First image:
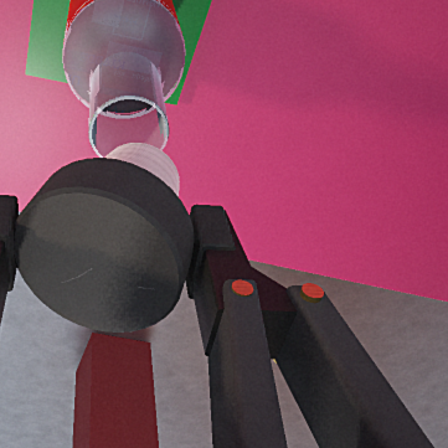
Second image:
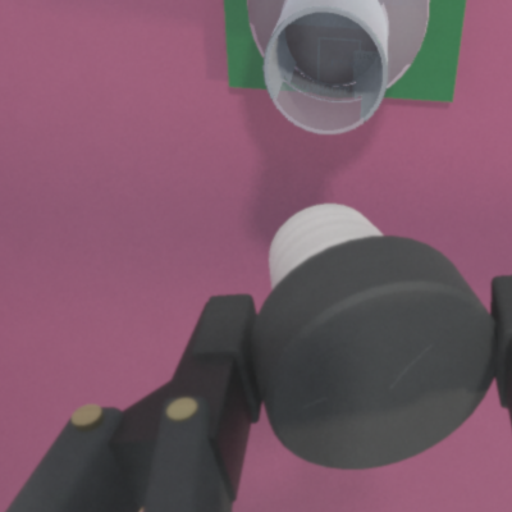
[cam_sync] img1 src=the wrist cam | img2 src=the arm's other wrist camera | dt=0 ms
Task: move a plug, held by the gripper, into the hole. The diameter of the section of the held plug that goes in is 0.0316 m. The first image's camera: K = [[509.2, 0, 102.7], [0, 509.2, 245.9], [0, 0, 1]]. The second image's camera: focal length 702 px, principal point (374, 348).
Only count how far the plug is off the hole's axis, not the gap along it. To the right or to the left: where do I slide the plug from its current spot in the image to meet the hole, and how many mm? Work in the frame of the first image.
To the left, 2.8 mm
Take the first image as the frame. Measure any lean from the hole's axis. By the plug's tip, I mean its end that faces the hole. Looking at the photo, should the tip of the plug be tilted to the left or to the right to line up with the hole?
To the left.
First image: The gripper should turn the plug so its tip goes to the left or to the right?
So the tip goes to the left.
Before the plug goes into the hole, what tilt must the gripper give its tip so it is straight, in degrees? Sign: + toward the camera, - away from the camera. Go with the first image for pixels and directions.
+7.4°
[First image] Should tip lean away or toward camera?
toward
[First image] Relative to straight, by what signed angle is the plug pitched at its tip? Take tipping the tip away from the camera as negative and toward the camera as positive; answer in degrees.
-7.4°
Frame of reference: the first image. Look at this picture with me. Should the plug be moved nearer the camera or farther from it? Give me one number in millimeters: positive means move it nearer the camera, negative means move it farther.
-20.6 mm
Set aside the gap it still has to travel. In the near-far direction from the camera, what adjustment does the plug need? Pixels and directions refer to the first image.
Move it farther from the camera.
